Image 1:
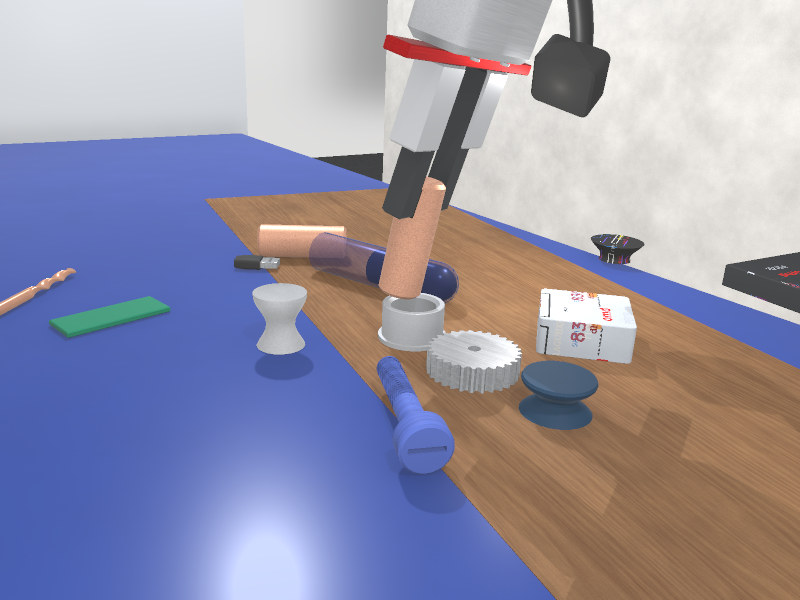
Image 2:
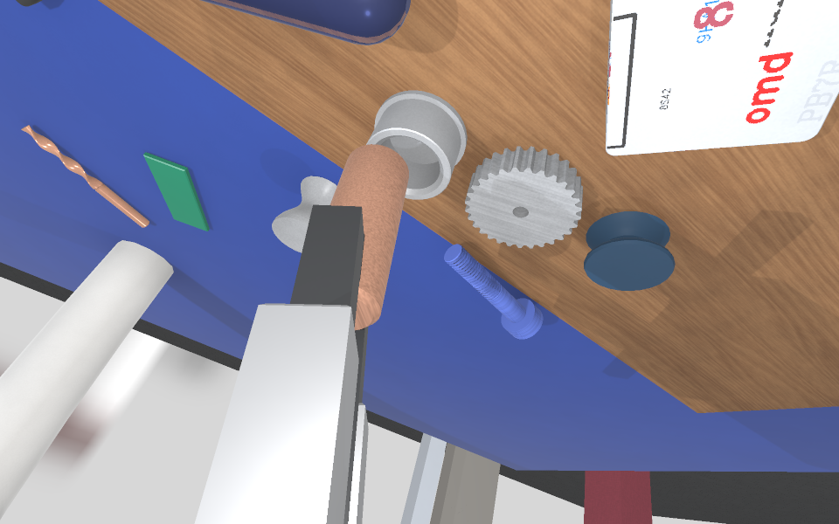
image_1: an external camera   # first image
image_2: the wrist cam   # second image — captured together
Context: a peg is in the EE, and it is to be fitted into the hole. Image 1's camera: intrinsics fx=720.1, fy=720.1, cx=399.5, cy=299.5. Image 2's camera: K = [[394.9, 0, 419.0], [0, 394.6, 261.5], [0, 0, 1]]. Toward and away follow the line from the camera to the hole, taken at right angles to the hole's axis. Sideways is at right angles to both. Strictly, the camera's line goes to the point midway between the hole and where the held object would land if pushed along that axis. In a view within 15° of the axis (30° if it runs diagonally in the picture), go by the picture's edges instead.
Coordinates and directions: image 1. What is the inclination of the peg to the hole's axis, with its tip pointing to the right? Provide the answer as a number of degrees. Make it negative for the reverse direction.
-10
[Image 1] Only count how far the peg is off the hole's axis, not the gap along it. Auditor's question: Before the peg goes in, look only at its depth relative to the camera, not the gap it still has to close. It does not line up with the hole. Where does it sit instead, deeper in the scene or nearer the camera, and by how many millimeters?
Deeper in the scene, 5 mm
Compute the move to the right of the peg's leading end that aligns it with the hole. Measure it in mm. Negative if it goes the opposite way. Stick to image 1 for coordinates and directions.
+9
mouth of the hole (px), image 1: (413, 302)
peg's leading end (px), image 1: (398, 292)
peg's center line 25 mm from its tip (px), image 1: (408, 250)
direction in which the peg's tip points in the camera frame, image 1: [-0.21, 0.91, 0.35]
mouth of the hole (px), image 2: (406, 167)
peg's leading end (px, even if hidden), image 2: (378, 168)
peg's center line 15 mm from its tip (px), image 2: (371, 194)
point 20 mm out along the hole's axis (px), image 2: (390, 204)
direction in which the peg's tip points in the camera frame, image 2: [0.11, -0.76, 0.64]
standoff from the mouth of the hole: 4 mm
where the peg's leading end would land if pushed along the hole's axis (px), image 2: (381, 162)
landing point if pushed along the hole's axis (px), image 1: (398, 298)
